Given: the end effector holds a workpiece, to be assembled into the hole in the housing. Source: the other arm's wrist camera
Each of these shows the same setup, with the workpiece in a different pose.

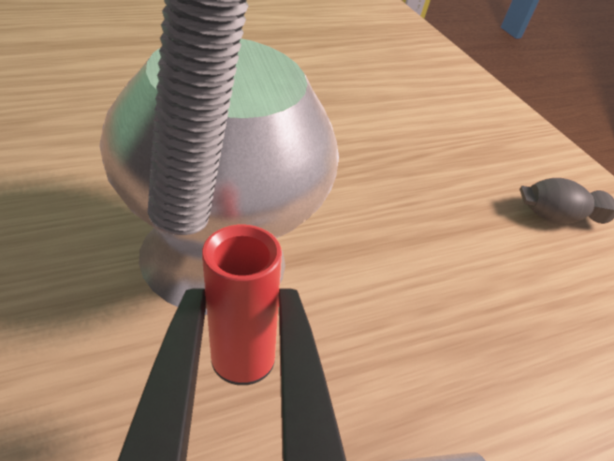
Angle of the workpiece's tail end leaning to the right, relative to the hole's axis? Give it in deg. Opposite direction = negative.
11
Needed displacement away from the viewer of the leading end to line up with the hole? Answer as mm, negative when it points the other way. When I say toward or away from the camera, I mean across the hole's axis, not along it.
6
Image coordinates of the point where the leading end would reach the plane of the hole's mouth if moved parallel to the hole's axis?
(184, 268)
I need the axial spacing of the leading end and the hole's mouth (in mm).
19

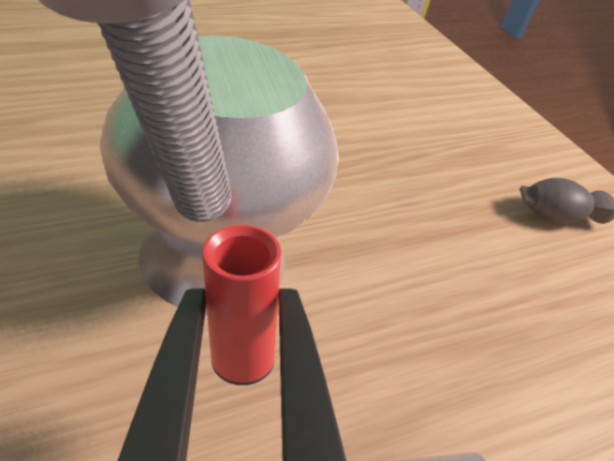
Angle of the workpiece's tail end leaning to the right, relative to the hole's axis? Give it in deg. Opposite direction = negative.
-6
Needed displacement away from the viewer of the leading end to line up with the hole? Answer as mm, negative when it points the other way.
-3
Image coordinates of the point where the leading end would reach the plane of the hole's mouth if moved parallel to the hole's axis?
(206, 244)
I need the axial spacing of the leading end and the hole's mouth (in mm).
17

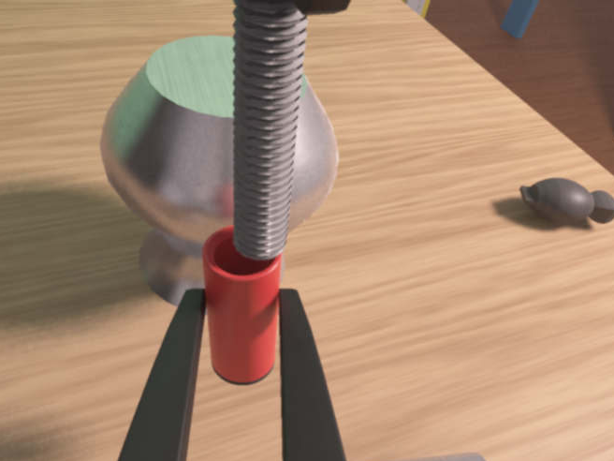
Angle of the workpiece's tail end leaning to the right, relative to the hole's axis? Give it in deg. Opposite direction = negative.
1
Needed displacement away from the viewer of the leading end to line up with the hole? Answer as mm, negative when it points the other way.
-3
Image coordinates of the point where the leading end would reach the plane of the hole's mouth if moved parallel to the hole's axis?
(259, 243)
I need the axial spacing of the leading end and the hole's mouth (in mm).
1

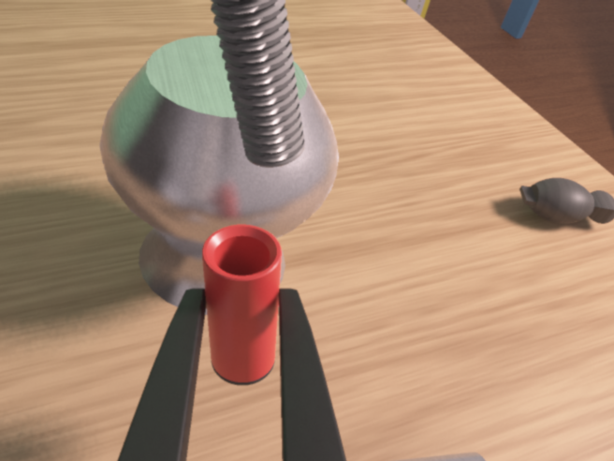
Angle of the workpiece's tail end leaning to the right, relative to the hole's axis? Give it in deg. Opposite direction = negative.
-11
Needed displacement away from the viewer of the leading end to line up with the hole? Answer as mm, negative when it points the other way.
-5
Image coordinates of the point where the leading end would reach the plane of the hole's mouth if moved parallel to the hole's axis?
(271, 238)
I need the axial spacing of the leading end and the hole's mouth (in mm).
31

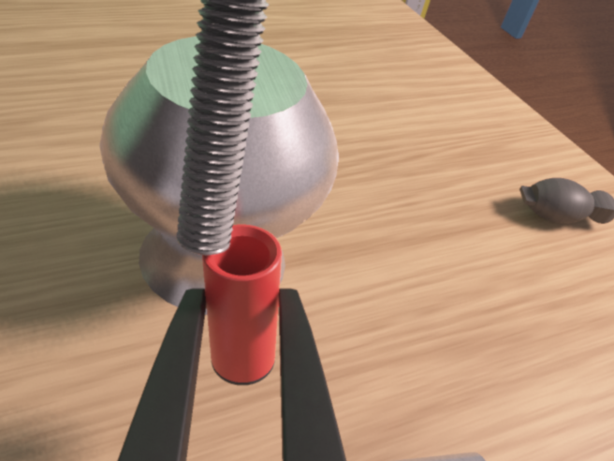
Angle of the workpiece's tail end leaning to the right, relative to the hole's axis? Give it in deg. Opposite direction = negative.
10
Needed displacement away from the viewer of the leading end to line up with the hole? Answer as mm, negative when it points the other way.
-2
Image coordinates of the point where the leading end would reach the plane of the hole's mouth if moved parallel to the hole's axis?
(203, 246)
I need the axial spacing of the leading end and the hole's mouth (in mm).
2

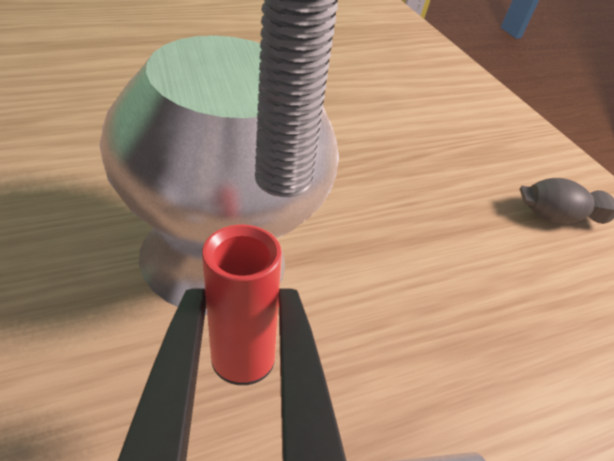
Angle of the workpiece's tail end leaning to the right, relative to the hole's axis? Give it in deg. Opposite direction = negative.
1
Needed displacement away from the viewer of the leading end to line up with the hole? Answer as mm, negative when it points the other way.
-6
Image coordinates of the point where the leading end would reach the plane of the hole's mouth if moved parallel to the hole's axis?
(279, 238)
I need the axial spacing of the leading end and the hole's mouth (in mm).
22
